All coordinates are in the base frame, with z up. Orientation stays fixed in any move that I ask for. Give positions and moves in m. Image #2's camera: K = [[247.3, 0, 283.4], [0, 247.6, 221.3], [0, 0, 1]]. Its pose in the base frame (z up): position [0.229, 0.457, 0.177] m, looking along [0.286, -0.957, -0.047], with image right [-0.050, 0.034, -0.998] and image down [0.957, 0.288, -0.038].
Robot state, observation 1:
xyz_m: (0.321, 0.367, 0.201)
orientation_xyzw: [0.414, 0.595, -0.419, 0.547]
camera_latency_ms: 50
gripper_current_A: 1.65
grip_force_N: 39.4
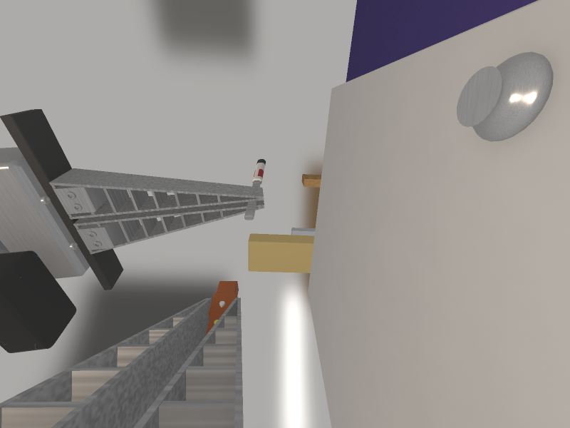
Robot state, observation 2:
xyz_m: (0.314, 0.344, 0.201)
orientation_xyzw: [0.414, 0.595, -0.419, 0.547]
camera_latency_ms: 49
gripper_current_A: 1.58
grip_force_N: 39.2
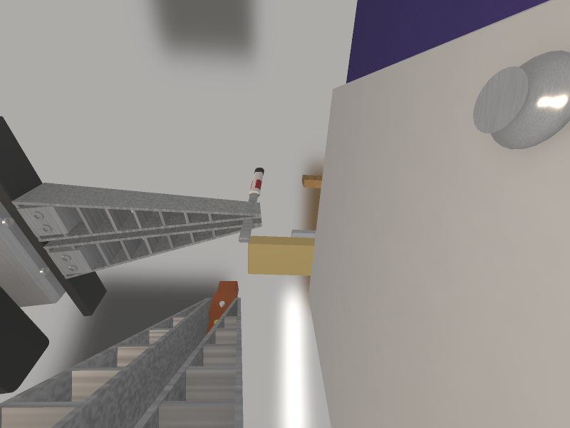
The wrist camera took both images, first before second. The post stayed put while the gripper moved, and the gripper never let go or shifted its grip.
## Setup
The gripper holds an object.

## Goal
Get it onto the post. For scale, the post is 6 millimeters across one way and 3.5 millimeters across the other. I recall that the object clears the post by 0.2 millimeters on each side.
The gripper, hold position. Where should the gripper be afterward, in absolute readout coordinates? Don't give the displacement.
(0.314, 0.344, 0.201)
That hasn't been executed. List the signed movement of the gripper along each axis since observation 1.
(-0.007, -0.023, 0.000)
